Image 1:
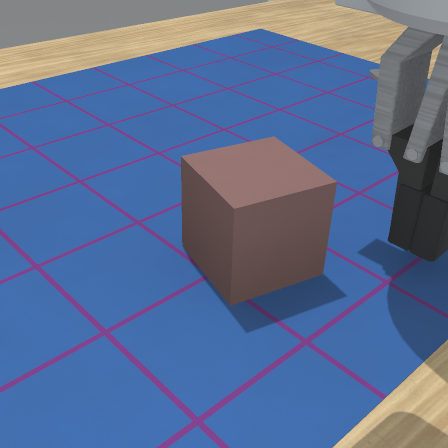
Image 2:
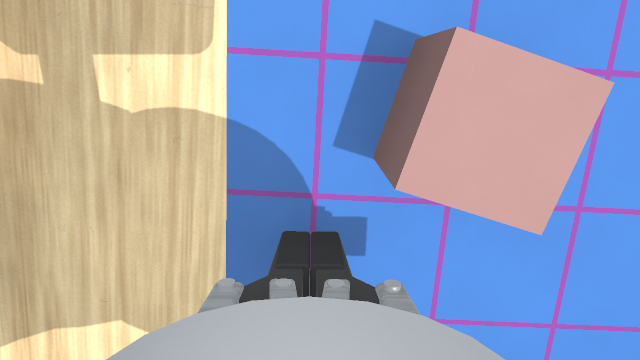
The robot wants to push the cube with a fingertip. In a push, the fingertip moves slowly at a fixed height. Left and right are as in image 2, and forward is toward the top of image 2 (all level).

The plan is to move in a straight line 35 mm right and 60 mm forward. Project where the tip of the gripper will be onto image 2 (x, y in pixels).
(413, 96)

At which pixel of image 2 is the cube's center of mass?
(471, 126)

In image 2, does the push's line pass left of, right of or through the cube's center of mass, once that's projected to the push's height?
Left of it

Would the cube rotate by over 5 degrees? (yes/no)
yes

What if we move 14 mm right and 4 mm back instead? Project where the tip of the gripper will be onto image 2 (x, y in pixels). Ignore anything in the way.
(347, 271)

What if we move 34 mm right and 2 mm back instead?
(399, 265)
